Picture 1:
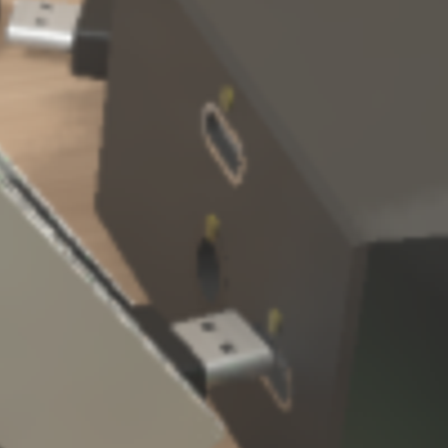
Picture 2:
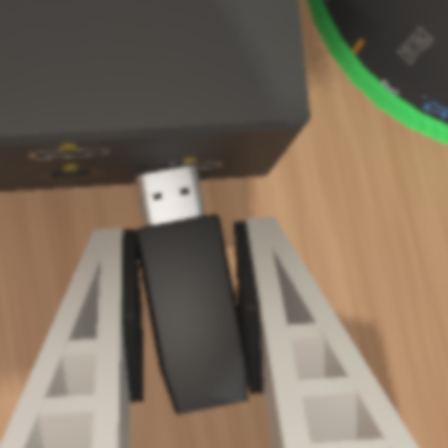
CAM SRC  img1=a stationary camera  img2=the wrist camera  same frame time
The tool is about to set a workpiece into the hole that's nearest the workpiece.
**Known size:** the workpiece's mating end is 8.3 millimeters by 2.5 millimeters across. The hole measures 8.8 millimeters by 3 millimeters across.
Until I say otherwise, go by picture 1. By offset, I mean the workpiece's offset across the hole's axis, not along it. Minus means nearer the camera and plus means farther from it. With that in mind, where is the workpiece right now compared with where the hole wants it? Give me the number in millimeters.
+2.0 mm
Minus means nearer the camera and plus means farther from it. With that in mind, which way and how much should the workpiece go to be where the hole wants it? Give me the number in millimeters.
-2.0 mm
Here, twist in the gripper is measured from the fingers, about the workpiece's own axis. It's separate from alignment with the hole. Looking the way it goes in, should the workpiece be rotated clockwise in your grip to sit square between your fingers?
No
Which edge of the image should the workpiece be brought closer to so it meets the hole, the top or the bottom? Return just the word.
bottom
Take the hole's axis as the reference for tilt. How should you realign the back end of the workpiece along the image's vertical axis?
Tilt it up
